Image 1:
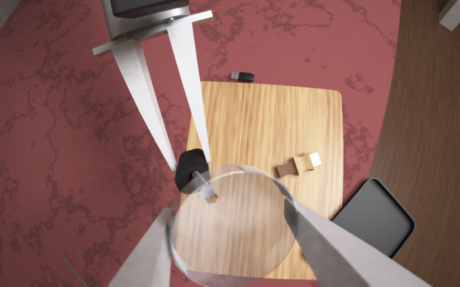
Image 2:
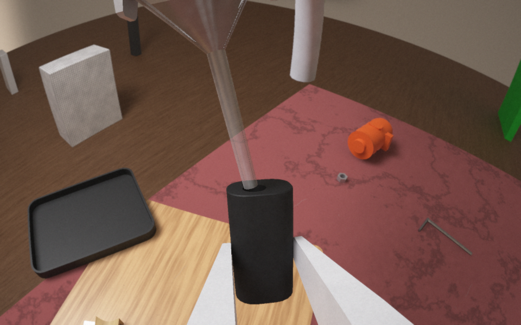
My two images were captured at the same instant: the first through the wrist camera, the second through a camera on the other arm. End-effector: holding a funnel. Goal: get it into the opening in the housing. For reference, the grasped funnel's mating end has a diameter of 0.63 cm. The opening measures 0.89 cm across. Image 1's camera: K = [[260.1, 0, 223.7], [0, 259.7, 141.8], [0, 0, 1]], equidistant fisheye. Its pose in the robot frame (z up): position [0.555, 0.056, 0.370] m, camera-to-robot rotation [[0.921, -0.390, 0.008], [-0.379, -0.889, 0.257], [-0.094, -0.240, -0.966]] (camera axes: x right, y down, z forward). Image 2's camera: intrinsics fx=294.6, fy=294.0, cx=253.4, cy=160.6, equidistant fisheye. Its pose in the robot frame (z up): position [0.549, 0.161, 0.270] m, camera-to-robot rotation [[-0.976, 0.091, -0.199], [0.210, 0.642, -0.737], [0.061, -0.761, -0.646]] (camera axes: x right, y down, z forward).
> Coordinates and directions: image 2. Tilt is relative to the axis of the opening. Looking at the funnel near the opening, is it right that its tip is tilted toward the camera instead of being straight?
No
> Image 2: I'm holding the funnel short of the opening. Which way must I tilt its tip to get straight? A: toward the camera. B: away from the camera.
A
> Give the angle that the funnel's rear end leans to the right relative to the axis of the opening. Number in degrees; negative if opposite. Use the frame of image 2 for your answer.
-11
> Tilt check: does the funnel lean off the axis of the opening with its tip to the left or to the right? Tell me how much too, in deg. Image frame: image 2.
11° right
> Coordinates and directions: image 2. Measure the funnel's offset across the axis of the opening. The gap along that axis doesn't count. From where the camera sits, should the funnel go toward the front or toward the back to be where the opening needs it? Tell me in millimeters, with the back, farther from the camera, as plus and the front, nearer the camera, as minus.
+2 mm
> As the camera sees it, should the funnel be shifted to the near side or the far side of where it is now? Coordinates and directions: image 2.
the far side
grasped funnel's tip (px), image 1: (195, 174)
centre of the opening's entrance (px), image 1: (194, 177)
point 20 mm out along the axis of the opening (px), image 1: (194, 188)
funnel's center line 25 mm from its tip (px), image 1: (203, 185)
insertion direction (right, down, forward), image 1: [-0.10, -0.22, 0.97]
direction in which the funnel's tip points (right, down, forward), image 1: [-0.28, -0.14, 0.95]
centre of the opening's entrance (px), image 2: (254, 188)
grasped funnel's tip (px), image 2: (250, 186)
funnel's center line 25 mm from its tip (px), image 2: (233, 119)
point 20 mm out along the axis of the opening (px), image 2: (251, 134)
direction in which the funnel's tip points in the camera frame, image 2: [0.24, 0.94, 0.24]
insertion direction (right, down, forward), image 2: [0.05, 0.98, 0.21]
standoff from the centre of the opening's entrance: 1 mm
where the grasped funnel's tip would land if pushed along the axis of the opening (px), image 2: (251, 190)
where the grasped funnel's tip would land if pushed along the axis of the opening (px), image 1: (195, 173)
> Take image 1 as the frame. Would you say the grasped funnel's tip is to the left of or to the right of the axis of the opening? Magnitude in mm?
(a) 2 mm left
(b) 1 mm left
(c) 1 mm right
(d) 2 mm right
c
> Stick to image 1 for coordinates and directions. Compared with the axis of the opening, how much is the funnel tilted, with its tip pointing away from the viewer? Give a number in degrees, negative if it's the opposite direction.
5
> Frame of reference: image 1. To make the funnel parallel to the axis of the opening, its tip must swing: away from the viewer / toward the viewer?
toward
